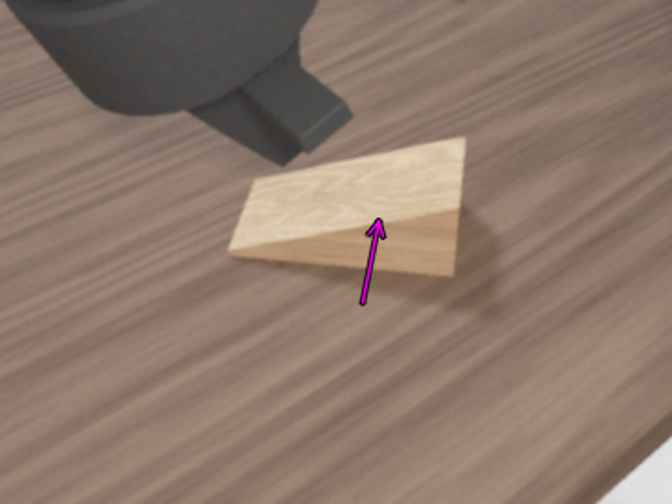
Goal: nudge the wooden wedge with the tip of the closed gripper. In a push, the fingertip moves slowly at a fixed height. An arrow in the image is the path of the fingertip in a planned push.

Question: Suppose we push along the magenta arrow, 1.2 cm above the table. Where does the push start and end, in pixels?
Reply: From (362, 303) to (378, 221)

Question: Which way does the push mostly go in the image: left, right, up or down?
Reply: up

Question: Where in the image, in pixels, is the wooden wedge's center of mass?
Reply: (379, 208)

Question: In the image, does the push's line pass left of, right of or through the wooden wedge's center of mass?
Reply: Through it

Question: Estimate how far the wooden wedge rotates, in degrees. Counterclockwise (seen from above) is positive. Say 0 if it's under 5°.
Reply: 0
